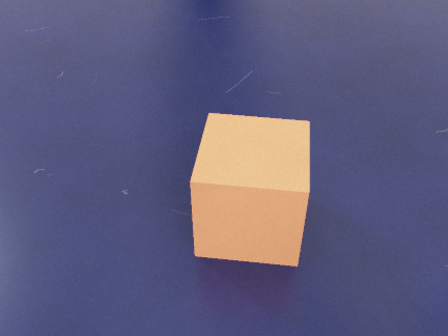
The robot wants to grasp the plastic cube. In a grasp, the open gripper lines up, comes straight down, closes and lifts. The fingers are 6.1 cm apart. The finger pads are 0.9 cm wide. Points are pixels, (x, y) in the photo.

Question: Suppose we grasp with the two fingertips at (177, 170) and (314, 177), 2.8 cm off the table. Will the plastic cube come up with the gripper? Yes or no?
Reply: Yes
